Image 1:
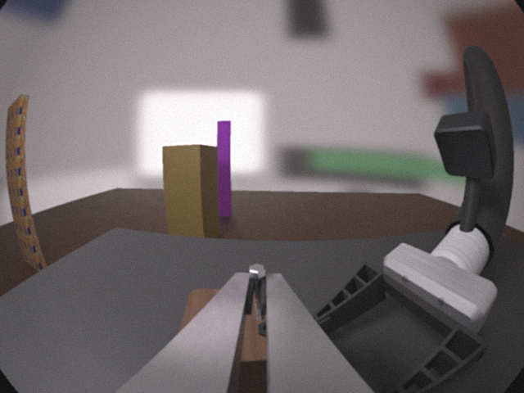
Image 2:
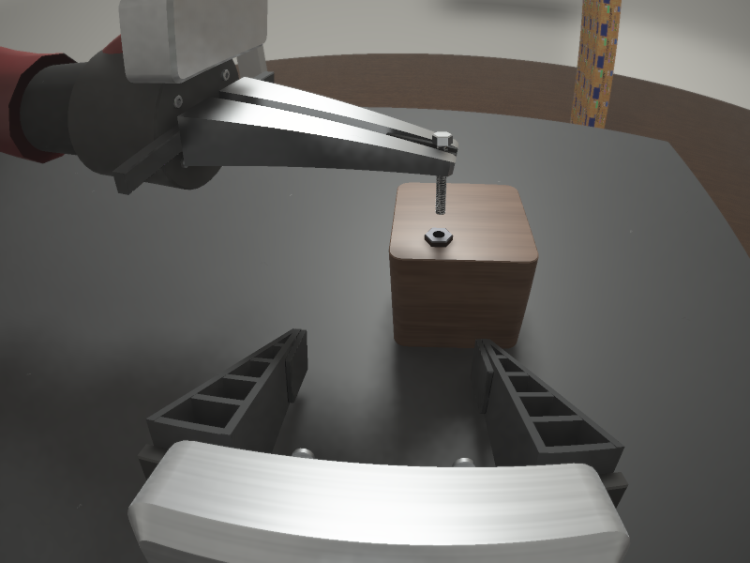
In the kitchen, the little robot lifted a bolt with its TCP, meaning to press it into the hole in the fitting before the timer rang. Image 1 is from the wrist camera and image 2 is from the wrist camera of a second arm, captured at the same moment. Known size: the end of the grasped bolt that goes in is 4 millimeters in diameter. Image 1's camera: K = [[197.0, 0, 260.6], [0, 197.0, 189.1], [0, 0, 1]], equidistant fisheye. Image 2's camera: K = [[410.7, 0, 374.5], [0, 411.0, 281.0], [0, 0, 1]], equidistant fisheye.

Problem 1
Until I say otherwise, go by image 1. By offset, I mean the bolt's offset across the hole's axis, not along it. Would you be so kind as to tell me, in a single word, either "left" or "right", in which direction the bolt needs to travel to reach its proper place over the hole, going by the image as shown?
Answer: right

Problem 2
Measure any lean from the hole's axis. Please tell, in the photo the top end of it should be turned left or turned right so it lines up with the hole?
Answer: right

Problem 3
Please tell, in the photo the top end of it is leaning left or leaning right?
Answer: left

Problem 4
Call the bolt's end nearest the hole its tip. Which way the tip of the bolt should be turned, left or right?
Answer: It should be turned to the left.
